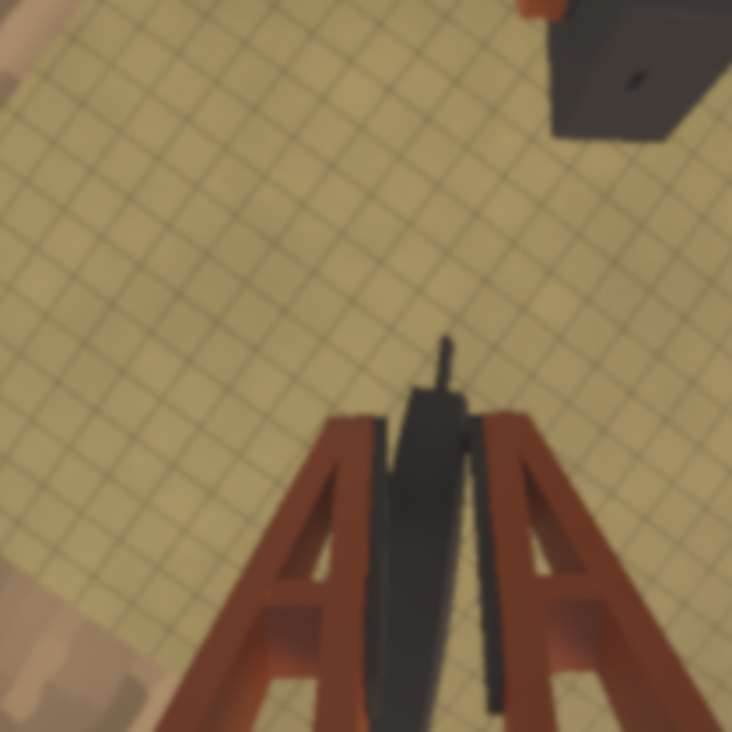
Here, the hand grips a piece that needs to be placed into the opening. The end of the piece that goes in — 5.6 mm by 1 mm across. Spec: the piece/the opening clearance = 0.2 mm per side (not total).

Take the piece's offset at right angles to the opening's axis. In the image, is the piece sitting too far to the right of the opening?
No
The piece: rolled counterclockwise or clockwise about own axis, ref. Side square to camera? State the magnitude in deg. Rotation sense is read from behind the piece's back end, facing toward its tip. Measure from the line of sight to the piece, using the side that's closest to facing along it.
Hard to tell from this view: probably between 1.0 deg clockwise and 27.0 deg counterclockwise. A closer look or another angle would help.
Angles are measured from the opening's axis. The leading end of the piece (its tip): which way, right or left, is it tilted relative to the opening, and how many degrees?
Right, 8.2°
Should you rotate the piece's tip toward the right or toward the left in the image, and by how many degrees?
Toward the left, 8.2°
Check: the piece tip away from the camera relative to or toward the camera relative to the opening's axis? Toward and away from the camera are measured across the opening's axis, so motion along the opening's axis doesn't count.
Toward
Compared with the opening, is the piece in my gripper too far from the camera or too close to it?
It's too close to the camera.
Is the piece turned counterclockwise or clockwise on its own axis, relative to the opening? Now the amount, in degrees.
Hard to tell from this view: probably between 12.0 deg clockwise and 16.0 deg counterclockwise. I'd look again from closer, or from another side.
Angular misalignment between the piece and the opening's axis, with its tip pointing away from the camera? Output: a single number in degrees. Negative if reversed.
1.9
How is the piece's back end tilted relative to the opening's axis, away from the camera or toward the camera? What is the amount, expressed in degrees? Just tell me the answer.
Toward, 1.9 deg
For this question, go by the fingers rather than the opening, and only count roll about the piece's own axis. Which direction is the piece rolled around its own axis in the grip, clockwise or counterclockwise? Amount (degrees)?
Hard to tell from this view: probably between 10.0 deg clockwise and 19.0 deg counterclockwise. A closer look or another angle would help.
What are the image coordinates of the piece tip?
(448, 339)
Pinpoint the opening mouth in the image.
(636, 82)
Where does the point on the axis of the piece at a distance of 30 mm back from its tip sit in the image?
(405, 650)
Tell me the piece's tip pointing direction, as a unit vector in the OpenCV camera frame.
[0.14, -0.98, 0.12]
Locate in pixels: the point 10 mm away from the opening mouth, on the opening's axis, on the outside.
(642, 172)
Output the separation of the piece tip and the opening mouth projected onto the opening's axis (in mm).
28 mm
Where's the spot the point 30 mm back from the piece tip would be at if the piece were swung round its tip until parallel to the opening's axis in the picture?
(451, 652)
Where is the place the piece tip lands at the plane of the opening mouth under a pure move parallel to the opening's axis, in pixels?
(443, 68)
